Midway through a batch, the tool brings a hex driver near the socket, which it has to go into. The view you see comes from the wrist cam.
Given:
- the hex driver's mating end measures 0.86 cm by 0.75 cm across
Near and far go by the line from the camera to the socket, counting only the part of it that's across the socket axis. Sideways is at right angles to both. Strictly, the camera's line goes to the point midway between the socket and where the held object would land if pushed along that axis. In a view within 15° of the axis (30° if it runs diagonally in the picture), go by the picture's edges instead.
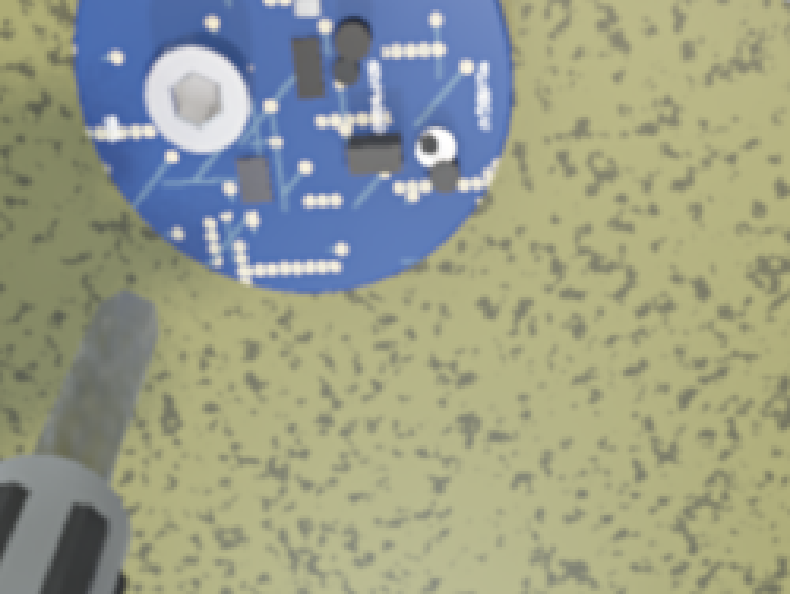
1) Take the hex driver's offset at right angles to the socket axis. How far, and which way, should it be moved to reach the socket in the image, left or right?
4 mm left
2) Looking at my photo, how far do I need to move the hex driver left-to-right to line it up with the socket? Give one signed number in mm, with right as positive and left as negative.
-4 mm
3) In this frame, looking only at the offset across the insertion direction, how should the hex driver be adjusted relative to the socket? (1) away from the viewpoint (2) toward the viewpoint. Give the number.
2
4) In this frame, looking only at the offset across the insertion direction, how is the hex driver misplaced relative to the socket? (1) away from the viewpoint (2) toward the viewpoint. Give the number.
1
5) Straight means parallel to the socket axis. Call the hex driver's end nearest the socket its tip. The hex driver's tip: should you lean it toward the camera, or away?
toward
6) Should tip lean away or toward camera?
toward
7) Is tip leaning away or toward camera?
away
